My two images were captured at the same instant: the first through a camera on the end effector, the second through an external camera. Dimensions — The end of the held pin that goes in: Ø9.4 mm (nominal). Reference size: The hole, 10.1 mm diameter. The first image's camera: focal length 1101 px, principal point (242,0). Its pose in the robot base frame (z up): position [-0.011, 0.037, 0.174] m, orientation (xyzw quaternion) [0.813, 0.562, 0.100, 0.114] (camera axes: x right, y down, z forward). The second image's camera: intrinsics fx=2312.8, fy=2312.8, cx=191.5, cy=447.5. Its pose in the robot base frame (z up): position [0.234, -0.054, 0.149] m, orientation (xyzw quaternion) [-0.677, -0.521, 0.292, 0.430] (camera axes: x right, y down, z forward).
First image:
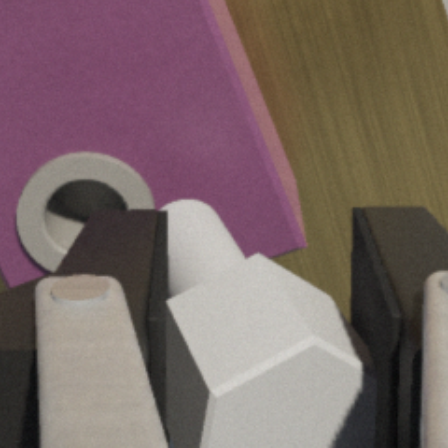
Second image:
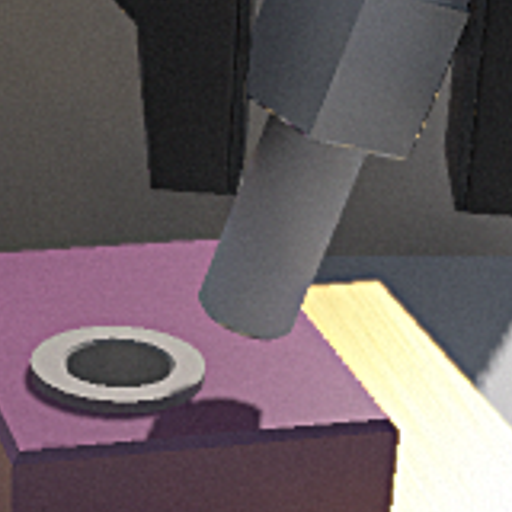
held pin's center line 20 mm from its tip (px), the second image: (320,127)
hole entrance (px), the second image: (118,362)
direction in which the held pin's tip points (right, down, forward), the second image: [-0.34, 0.83, 0.45]
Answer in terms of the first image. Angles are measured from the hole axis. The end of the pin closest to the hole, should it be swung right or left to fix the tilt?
It should be swung right.
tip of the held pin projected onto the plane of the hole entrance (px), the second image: (239,367)
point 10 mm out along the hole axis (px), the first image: (76,264)
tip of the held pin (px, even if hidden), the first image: (180,233)
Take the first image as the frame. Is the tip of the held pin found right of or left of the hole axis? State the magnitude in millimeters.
11 mm right
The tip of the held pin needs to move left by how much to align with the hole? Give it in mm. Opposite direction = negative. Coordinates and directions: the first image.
+11
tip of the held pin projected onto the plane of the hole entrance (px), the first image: (181,212)
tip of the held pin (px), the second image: (242,317)
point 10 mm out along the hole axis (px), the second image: (122,264)
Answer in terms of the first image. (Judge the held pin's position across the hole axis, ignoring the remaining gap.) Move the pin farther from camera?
Yes
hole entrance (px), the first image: (86,219)
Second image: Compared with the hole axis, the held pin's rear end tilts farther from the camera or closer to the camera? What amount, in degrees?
1 degree closer
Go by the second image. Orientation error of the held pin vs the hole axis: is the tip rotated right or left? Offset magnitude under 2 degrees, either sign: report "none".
left
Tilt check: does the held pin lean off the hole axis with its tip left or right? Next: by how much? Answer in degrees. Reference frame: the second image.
17 degrees left
